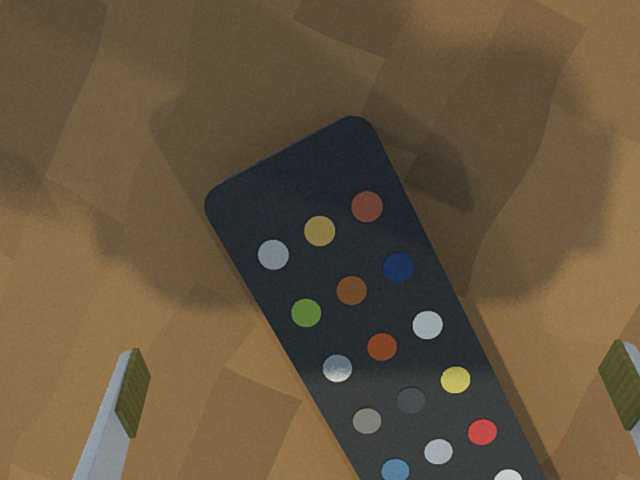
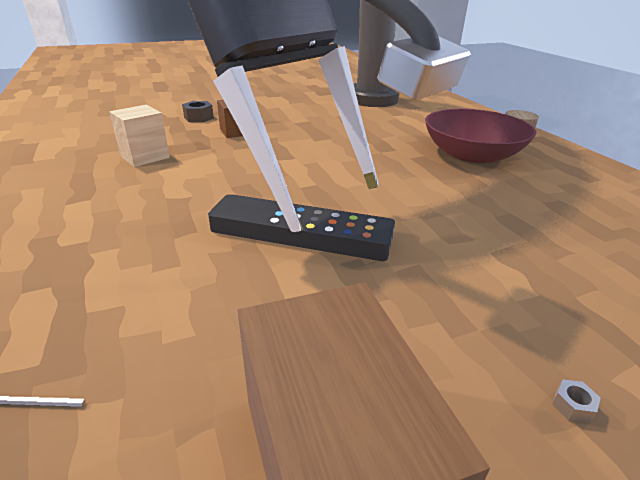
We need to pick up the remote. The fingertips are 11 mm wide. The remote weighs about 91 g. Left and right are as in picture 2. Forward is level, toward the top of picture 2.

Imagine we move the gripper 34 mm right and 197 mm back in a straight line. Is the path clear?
No
